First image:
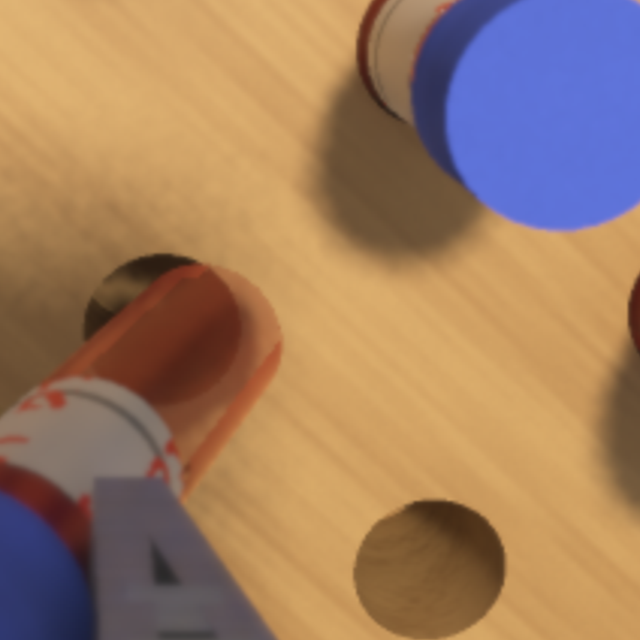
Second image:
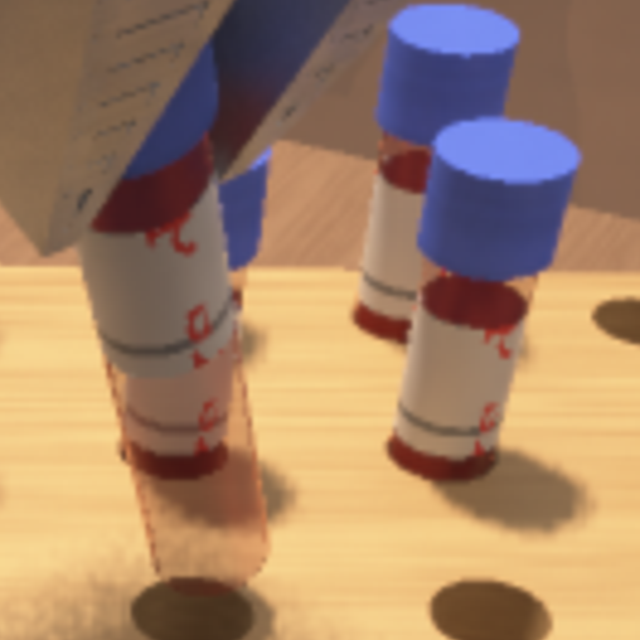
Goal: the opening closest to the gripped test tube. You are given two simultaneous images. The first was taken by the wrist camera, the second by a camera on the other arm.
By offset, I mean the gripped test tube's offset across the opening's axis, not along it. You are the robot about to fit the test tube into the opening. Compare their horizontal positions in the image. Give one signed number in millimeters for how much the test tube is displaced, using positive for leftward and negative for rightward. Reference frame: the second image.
-2 mm
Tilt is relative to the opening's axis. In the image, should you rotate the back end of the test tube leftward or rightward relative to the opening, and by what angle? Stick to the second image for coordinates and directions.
Rightward, 12°
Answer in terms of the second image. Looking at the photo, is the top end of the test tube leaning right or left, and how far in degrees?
Left, 12°
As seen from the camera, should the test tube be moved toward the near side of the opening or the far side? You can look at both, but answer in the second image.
near
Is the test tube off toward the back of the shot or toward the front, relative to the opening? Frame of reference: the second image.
Toward the back
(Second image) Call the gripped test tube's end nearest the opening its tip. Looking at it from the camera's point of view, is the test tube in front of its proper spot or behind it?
behind
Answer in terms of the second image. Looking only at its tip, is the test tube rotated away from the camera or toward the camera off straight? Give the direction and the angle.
Away from the camera, 16°
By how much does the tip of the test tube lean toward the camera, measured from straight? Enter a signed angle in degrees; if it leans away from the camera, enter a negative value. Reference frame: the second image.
-16°
